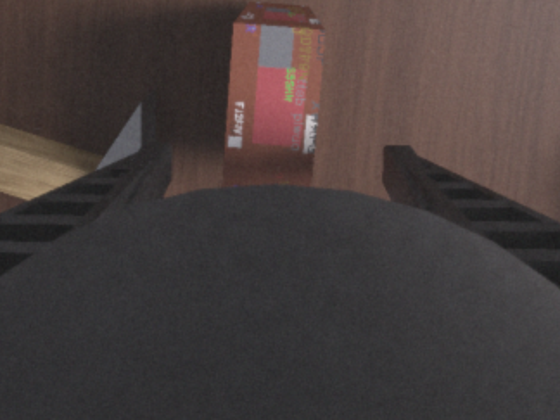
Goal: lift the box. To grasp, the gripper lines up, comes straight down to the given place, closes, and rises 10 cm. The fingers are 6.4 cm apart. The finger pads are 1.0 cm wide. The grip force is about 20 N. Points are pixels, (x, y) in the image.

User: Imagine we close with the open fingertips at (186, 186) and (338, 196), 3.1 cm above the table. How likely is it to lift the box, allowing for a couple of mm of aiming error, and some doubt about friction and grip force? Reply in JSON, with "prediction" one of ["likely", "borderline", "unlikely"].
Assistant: {"prediction": "borderline"}
